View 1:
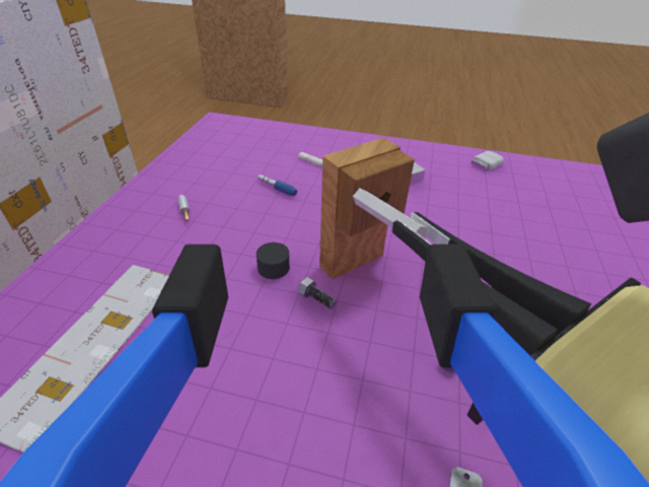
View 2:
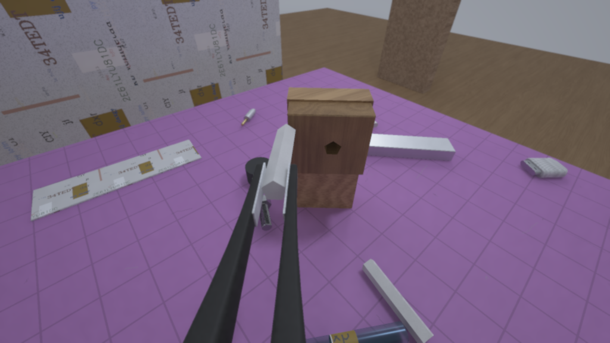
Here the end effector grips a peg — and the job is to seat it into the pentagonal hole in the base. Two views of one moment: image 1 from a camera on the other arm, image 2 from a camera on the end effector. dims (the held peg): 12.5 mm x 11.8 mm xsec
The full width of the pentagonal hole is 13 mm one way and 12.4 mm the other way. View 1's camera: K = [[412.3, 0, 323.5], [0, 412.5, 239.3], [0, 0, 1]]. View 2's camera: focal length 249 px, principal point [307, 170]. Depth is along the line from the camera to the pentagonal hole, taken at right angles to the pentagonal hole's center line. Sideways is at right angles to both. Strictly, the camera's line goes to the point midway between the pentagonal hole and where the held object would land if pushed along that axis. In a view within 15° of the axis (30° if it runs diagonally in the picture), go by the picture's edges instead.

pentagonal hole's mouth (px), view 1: [385, 198]
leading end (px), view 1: [359, 196]
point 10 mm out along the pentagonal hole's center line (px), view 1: [393, 204]
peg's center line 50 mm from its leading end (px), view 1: [405, 225]
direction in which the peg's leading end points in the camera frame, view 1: [-0.55, -0.46, 0.70]
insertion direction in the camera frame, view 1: [-0.56, -0.54, 0.62]
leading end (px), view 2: [286, 132]
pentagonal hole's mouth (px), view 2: [332, 148]
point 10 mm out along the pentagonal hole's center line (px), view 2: [333, 156]
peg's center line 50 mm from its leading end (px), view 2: [277, 174]
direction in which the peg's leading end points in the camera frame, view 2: [0.03, -0.57, 0.82]
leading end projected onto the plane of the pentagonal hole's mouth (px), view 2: [287, 127]
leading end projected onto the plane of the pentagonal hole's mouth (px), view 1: [354, 191]

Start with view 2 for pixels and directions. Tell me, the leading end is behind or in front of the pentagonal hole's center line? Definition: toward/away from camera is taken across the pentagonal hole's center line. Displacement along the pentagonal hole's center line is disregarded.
in front

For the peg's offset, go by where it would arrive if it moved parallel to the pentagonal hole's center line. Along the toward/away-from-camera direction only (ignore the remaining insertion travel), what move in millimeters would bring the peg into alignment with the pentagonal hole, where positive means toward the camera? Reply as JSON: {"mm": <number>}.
{"mm": -18}

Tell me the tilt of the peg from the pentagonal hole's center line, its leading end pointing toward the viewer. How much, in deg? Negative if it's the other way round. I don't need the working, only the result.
-6

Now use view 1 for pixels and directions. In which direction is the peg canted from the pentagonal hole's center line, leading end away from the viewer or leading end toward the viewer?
away

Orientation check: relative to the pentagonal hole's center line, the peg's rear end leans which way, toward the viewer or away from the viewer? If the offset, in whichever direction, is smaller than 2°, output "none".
toward
